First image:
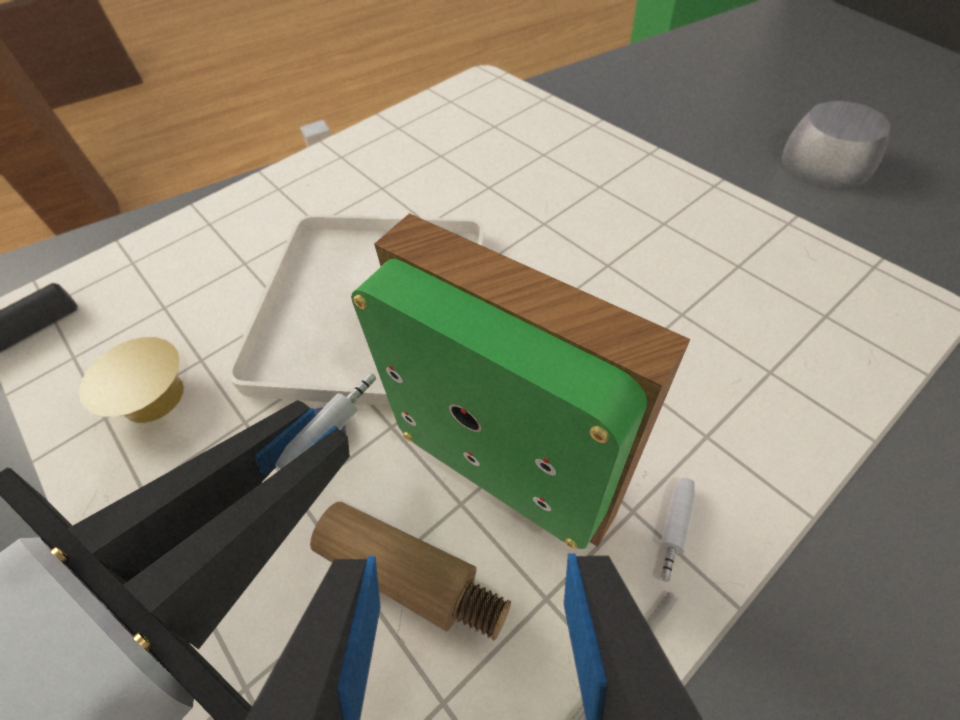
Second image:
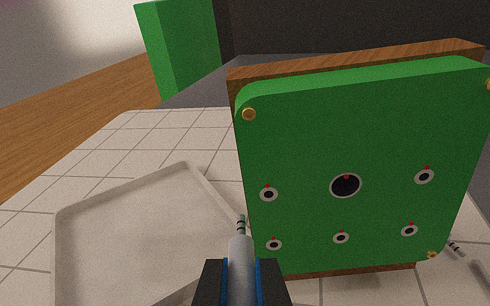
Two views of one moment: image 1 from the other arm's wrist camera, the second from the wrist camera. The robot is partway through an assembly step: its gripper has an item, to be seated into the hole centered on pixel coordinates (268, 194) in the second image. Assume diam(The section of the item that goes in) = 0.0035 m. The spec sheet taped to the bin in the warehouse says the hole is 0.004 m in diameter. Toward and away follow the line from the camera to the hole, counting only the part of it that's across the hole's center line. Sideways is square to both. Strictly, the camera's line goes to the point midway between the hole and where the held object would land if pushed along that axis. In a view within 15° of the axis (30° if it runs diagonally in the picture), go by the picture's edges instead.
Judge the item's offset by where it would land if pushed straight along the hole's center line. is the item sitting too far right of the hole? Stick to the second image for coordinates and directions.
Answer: no

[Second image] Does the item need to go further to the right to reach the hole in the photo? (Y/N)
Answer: Y

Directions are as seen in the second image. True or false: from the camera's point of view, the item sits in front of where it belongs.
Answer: False

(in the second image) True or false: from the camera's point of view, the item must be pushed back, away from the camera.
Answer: False
